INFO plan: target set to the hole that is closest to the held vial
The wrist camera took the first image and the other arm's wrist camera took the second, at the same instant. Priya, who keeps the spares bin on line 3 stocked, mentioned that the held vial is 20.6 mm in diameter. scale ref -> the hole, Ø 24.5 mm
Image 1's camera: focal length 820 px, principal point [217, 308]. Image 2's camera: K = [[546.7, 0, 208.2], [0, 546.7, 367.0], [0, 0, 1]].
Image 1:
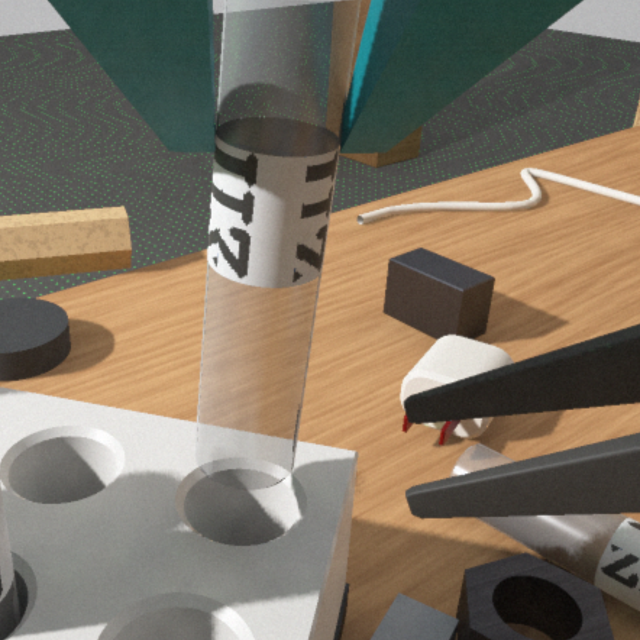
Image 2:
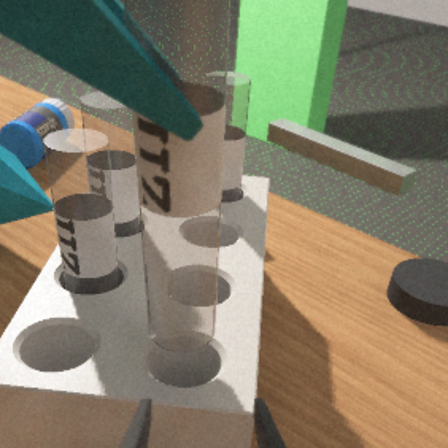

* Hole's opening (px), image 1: [240, 498]
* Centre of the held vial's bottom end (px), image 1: [244, 459]
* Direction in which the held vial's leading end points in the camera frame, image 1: [-0.06, 0.87, 0.50]
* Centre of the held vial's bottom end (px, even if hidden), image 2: [182, 330]
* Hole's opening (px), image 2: [184, 356]
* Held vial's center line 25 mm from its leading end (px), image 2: [181, 264]
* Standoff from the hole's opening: 11 mm
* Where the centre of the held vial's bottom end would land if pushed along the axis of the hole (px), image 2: [181, 358]
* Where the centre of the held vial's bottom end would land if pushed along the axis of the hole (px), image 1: [243, 501]
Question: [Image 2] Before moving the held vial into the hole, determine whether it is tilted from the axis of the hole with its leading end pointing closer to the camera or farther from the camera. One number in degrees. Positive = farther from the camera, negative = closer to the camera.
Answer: 4.0
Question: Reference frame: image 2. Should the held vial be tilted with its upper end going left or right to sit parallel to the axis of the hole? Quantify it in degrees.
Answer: 1.5° right
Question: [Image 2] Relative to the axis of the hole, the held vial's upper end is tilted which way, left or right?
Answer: Left
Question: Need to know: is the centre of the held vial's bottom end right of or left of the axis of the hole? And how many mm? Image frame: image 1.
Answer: 1 mm right
